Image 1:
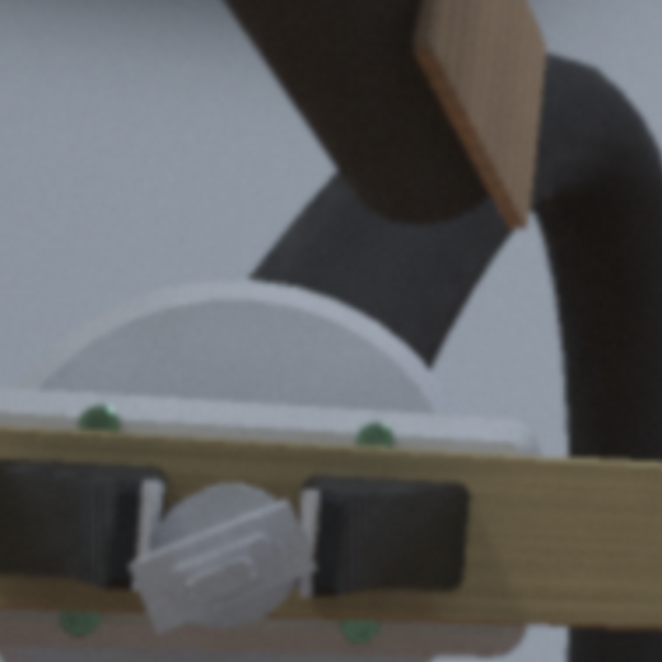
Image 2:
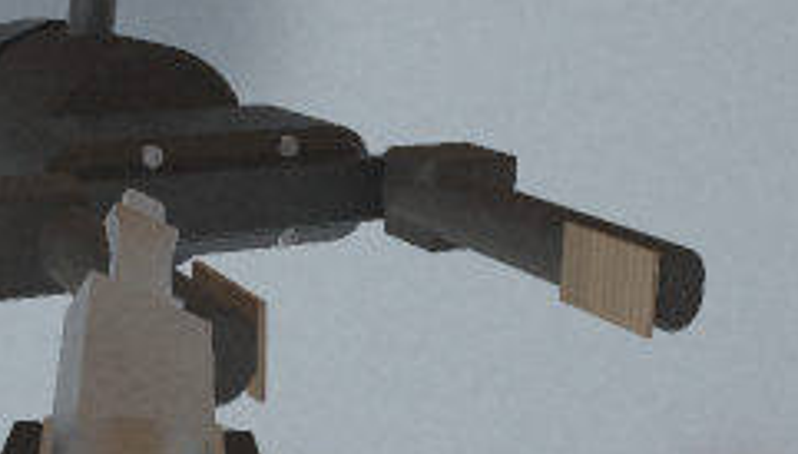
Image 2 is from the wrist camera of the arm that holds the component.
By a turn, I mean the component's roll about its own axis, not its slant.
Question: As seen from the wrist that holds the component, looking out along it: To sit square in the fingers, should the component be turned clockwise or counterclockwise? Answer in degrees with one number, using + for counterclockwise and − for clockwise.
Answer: 25.6
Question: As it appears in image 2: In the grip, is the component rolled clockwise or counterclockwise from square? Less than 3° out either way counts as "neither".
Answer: clockwise
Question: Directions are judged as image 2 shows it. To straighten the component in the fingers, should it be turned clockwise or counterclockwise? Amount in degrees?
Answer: counterclockwise, 25.6°
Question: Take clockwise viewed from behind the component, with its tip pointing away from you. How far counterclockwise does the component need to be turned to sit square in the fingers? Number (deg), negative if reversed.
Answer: 25.6
